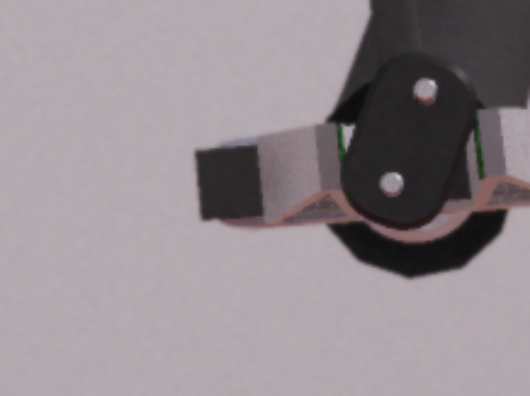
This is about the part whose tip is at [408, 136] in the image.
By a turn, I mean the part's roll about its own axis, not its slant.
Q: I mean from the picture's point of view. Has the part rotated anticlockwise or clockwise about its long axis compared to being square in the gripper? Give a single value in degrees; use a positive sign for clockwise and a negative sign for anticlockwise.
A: 26

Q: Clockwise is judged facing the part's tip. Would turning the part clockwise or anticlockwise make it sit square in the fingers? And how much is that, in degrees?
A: Anticlockwise, 26°

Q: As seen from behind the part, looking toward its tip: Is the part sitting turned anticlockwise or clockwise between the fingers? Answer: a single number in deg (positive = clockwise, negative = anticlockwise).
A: -26
